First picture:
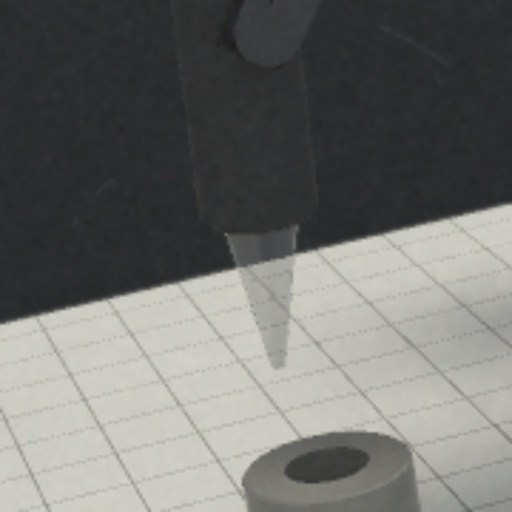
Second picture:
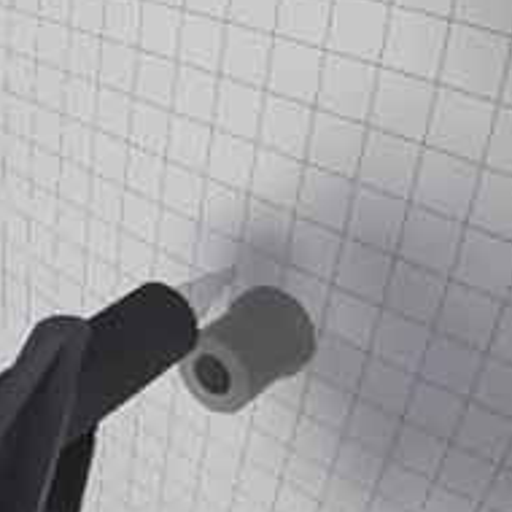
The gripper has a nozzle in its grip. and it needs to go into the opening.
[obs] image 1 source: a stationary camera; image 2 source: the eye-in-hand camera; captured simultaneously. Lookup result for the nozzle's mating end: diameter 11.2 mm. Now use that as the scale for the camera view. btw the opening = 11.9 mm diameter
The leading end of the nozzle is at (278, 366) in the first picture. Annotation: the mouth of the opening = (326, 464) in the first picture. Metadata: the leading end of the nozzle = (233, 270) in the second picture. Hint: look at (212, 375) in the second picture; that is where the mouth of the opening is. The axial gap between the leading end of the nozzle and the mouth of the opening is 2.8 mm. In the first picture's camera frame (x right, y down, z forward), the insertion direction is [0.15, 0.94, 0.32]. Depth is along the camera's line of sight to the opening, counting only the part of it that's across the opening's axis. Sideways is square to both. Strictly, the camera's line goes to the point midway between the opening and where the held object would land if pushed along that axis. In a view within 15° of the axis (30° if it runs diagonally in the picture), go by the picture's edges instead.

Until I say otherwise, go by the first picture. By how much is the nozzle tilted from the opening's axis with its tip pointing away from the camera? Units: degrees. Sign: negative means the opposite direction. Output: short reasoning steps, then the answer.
If it were straight, the nozzle would be seen about 70° from end-on
It's seen about 67° from end-on
Its back end leans 70 - 67 = 3° toward the camera, so its tip points away from the camera
Answer: 3
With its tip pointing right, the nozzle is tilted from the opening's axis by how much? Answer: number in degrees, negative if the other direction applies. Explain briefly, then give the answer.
Tip at (278, 366)
30 mm back along its center line: (255, 177)
If it were straight, that would be at (245, 175)
The difference has a component of 9.3 px right
At about 6.9 px/mm, that's 9.3 / 6.9 = 1.3 mm
Its back end leans asin(1.3 / 30) = 2° that way, so its tip points left
Answer: -2
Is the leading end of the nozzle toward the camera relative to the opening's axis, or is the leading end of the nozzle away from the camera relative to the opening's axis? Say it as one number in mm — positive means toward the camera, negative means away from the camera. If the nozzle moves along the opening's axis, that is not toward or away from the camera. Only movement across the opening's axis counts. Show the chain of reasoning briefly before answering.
The first picture: tip at (278, 366), opening at (326, 464)
The second picture: tip at (233, 270), opening at (212, 375)
Let g be the gap along the axis, d the offset away from the first picture's camera, and s the offset to the right in the first picture
s ≈ -4.4 mm
In the first picture it looks 15.7 mm out along the axis: 0.92 g + 0.38 d = 15.7
In the second picture it looks -18.2 mm out along the axis: 0.74 g - 0.62 d - 0.25 s = -18.2
Solving: g = 2.8 mm, d = 34.5 mm
Answer: -34.5
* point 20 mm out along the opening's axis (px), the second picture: (161, 410)
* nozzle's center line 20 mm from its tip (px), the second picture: (180, 308)
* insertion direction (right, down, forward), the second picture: [0.62, -0.21, 0.75]
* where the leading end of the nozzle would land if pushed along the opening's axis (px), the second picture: (240, 266)
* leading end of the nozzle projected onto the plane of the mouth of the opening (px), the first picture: (281, 383)
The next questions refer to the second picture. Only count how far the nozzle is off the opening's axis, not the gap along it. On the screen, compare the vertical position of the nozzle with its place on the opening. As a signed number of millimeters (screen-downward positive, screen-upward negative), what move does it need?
+18.6 mm
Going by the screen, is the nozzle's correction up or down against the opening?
The correction is down on the screen.
